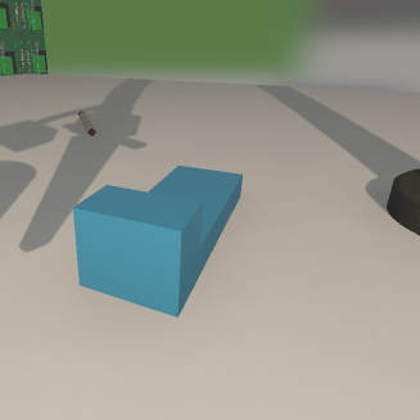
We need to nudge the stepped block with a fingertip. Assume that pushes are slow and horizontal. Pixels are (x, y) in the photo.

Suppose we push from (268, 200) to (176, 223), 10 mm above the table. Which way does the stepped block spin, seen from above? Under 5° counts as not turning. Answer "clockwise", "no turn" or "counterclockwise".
counterclockwise
